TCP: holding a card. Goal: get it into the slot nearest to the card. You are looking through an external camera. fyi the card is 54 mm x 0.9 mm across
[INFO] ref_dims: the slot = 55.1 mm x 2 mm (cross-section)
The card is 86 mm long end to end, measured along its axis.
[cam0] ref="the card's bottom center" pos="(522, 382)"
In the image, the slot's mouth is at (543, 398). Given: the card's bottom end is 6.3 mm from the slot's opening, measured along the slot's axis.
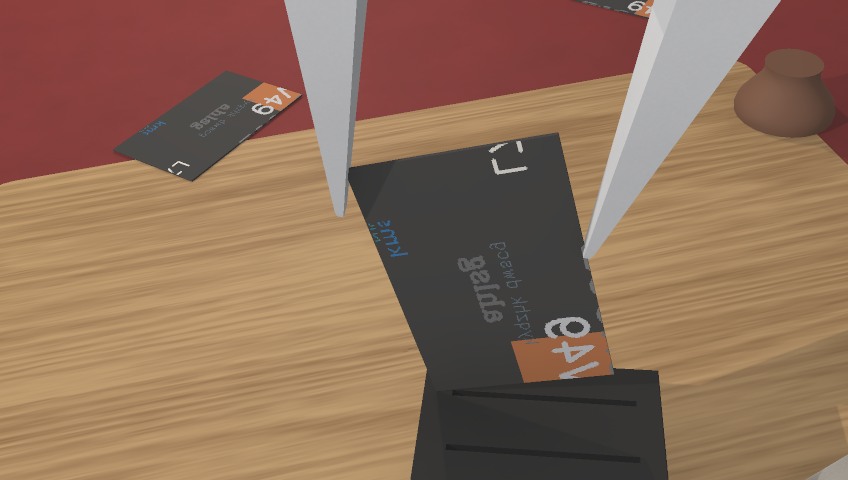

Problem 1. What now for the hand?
Swing the card's top 13 degrees right, pivoting on its bottom. Shift the card 6.3 mm right. Then push it straight in.
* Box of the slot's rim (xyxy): [453, 390, 635, 406]
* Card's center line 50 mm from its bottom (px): (483, 259)
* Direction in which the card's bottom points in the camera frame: [0.28, 0.74, 0.60]
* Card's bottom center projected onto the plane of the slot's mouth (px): (522, 395)
